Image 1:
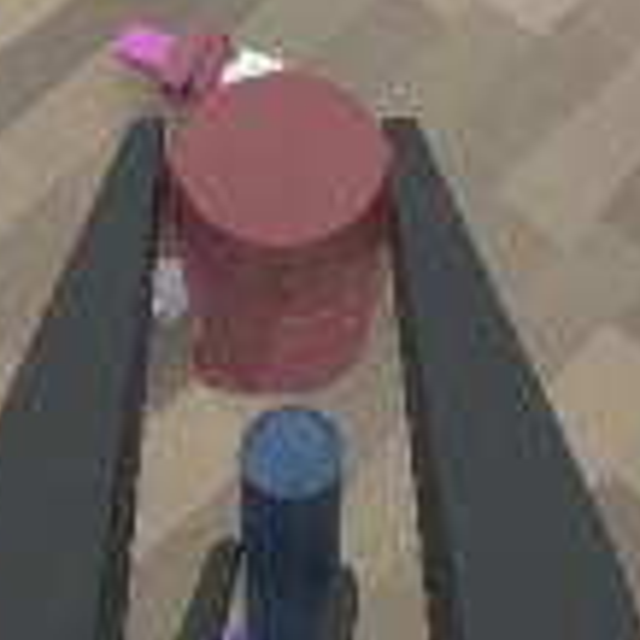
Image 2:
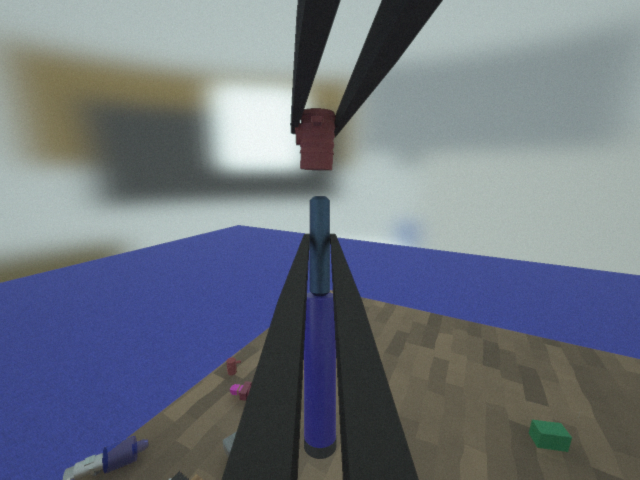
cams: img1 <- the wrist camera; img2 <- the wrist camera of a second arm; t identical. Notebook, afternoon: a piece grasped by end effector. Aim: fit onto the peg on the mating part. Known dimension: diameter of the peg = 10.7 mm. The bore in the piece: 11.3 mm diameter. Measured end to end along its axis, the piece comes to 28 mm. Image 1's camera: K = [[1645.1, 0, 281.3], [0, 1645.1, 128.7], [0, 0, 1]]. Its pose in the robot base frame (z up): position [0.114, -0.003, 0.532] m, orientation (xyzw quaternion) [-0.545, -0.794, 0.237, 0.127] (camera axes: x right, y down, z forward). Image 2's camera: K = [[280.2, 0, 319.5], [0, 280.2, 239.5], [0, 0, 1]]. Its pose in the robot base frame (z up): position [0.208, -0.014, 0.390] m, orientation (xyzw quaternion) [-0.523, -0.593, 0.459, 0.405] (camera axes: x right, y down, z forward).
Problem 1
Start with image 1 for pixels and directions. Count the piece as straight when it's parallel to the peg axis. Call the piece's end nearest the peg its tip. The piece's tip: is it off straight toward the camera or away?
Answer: Away, by 9°.

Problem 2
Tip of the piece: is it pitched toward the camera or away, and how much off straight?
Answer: Away, 9°

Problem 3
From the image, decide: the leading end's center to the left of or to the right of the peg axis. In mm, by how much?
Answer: 1 mm left

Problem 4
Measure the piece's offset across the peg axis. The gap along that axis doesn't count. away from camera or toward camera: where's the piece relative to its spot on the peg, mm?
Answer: away from camera, 4 mm

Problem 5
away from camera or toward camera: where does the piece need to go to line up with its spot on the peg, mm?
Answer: toward camera, 4 mm
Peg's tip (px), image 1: (291, 439)
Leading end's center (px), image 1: (284, 315)
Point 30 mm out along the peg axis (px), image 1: (292, 250)
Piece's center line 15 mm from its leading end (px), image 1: (282, 237)
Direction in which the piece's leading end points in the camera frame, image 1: [0.01, 0.55, 0.83]
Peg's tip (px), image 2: (319, 196)
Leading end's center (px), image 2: (316, 169)
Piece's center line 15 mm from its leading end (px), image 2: (317, 139)
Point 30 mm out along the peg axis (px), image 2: (319, 137)
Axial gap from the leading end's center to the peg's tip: 15 mm
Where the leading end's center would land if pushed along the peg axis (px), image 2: (316, 197)
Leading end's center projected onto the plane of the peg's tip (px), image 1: (284, 402)

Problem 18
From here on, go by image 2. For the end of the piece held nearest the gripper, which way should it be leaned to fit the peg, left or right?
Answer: left

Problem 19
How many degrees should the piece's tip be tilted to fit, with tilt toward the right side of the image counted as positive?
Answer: 2°
